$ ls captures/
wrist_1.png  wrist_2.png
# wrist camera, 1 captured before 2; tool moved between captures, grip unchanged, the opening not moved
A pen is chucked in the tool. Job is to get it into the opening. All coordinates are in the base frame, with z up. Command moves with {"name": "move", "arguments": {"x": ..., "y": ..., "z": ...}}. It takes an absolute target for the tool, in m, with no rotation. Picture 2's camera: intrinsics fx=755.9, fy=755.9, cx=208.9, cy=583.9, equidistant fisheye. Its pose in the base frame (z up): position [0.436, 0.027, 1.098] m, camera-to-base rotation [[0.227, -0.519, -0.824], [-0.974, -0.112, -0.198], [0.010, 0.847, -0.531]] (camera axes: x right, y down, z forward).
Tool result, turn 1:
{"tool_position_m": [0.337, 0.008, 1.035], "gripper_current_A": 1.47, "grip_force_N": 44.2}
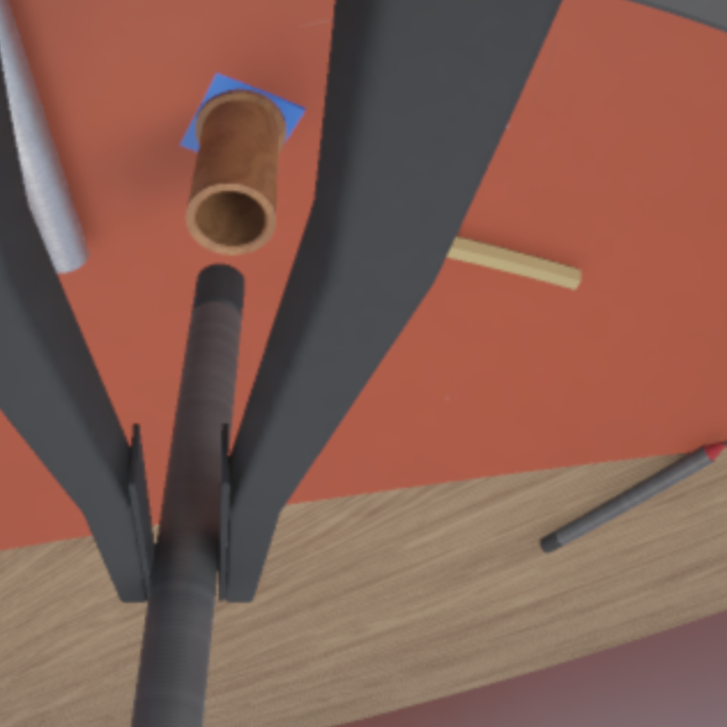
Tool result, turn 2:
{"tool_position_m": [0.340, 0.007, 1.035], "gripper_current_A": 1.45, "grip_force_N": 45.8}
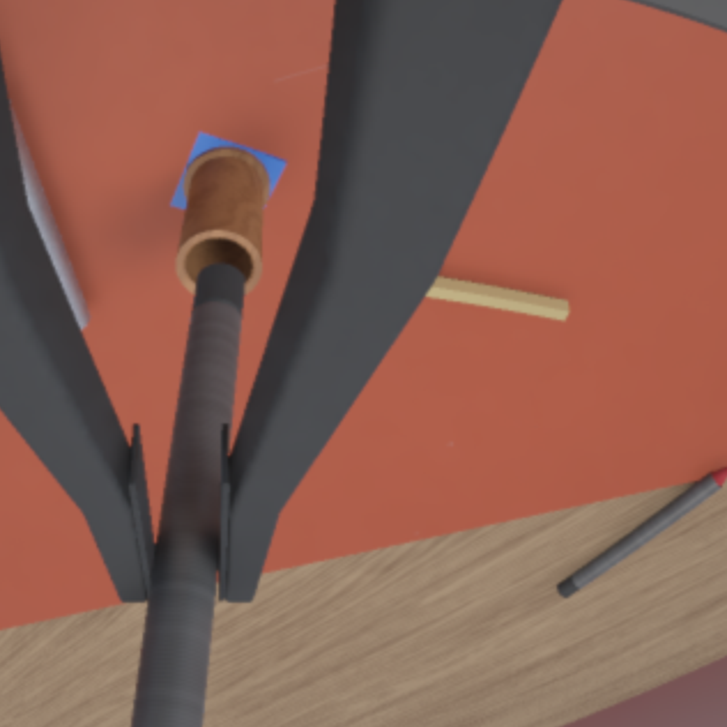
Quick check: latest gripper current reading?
1.45 A
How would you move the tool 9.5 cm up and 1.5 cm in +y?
{"name": "move", "arguments": {"x": 0.340, "y": 0.022, "z": 1.130}}
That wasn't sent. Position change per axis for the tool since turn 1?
[0.003, -0.001, 0.000]
